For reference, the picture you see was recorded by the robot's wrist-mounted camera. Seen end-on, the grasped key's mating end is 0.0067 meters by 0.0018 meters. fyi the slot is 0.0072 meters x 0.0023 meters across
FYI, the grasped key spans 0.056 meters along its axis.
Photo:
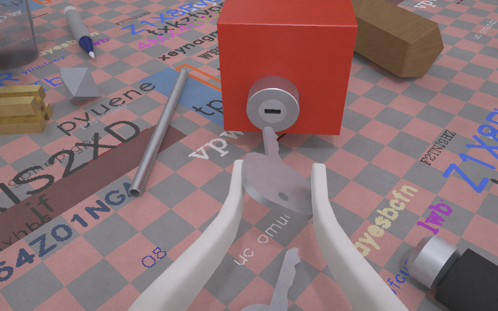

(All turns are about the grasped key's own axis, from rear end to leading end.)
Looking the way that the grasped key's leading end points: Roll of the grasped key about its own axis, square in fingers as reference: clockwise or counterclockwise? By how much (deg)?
29° clockwise
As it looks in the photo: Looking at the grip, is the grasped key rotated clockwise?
yes
